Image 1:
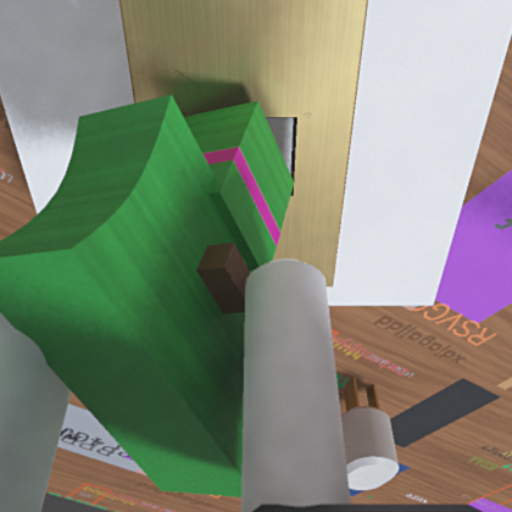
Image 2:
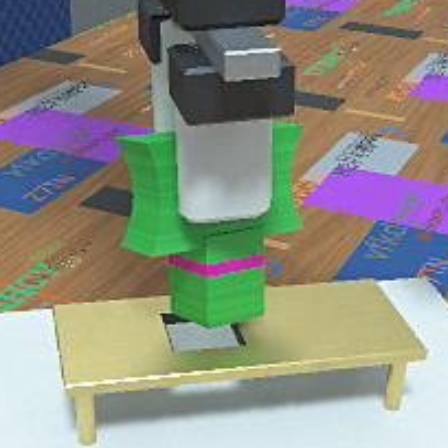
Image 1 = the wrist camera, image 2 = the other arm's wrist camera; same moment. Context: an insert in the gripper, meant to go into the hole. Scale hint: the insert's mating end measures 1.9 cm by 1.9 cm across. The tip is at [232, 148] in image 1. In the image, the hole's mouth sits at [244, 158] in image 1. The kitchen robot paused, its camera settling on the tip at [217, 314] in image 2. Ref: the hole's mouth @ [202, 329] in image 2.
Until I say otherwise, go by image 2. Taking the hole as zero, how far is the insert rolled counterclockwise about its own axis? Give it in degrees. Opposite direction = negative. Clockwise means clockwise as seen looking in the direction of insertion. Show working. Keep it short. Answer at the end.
Across its tip, its midline runs from [190, 321] to [243, 308]
Matched to the hole, that would run from [185, 317] to [248, 311]
So it's rolled about 22° counterclockwise
Answer: 22

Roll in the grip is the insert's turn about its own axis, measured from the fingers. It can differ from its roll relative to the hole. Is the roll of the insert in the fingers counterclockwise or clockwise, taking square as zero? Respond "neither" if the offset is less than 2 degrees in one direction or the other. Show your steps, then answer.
Across its tip, its midline runs from [190, 321] to [243, 308]
Square in the fingers, that would run from [185, 317] to [248, 311]
So it's rolled about 22° counterclockwise
Answer: counterclockwise

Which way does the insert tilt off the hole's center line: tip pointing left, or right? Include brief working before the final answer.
Tip at [217, 314]
20 mm back along its center line: [215, 244]
If it were straight, that would be at [219, 250]
The difference has a component of 4.2 px left
At about 3.68 px/mm, that's 4.2 / 3.68 = 1.1 mm
Its back end leans asin(1.1 / 20) = 3° that way, so its tip points right
Answer: right

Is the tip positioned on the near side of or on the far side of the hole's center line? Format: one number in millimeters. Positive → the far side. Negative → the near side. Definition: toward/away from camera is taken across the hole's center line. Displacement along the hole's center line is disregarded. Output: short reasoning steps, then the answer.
Image 2: tip at [217, 314], hole at [202, 329]
Image 1: tip at [232, 148], hole at [244, 158]
Let g be the gap along the axis, d the offset away from image 2's camera, and s the offset to the right in image 2
s ≈ 4.0 mm
In image 2 it looks 4.1 mm out along the axis: 0.85 g + 0.52 d = 4.1
In image 1 it looks -2.3 mm across the axis (right is positive): -0.98 d + 0.2 s = -2.3
Solving: g = 2.9 mm, d = 3.2 mm
Answer: 3.2

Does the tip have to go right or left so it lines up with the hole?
left

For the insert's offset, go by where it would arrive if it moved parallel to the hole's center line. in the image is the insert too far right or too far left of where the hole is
too far right

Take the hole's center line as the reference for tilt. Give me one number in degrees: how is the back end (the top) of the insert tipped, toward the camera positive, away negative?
-13°
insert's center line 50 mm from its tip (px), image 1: [127, 391]
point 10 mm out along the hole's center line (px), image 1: [243, 192]
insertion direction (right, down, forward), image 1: [0.00, -0.59, 0.80]
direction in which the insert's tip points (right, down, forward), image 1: [0.23, -0.58, 0.78]
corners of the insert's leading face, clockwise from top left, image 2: [172, 313], [224, 301], [262, 316], [208, 329]
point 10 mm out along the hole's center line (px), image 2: [203, 297]
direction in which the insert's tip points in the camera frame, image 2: [0.03, 0.95, 0.32]
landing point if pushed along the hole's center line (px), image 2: [216, 323]
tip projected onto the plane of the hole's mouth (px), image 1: [233, 139]
